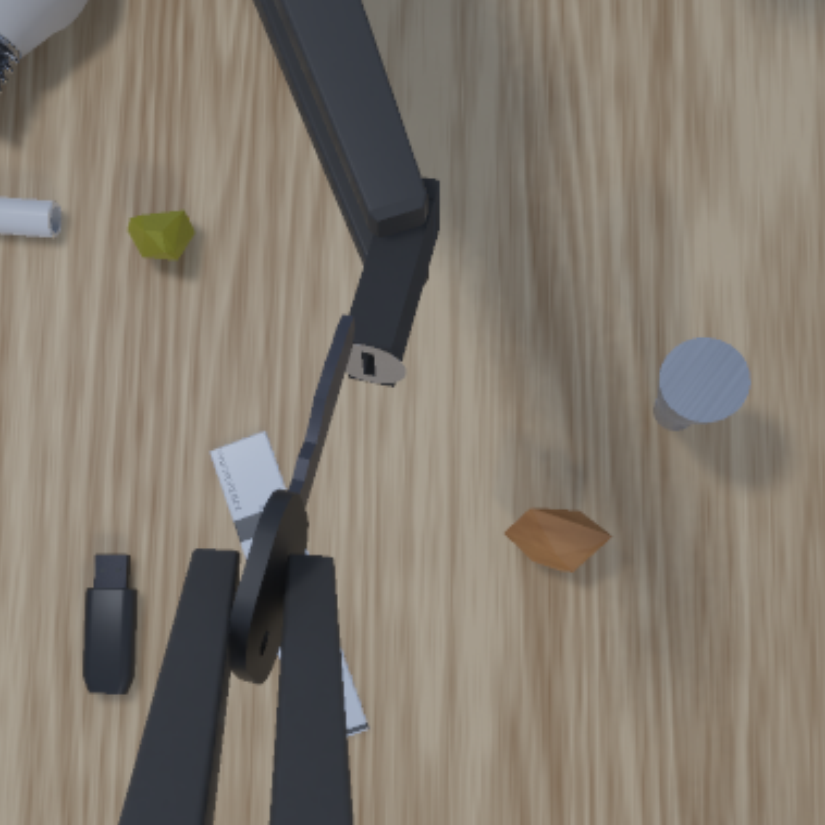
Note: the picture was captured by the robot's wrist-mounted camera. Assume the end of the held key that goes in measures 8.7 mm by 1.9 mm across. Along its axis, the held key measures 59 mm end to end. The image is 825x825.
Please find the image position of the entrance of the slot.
(368, 364)

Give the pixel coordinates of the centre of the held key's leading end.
(348, 319)

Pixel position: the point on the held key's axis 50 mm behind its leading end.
(261, 618)

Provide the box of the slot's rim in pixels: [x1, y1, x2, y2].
[361, 351, 376, 376]

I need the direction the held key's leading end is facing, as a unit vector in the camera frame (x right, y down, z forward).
[0.28, -0.92, 0.28]

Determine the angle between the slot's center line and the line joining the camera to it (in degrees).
64°

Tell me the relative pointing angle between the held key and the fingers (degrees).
40°

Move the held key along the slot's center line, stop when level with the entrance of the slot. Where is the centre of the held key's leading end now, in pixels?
(364, 266)

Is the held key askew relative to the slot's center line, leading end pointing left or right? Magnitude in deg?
left, 1°

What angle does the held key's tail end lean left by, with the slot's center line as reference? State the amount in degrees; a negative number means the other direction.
-1

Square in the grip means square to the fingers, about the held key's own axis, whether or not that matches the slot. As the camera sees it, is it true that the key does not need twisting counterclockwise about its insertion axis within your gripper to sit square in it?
Yes

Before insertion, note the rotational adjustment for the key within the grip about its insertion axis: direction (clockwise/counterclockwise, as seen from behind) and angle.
Clockwise, 8°

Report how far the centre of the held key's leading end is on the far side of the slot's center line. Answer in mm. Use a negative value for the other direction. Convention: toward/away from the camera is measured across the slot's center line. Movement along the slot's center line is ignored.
-33.7

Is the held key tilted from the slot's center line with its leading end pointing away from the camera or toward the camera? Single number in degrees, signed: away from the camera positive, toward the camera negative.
-3

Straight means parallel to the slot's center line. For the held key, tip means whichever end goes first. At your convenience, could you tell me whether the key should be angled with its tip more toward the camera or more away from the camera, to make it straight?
Away
